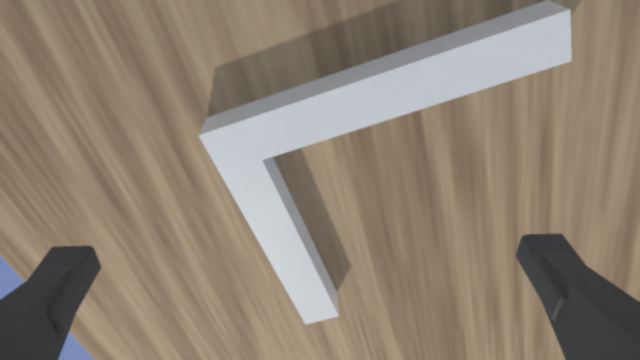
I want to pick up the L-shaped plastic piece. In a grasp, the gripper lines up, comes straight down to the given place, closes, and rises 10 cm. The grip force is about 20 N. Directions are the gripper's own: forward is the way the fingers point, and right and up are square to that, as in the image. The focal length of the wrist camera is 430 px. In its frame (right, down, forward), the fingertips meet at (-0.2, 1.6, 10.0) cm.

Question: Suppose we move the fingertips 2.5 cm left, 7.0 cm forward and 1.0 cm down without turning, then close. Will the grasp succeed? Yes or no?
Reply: Yes
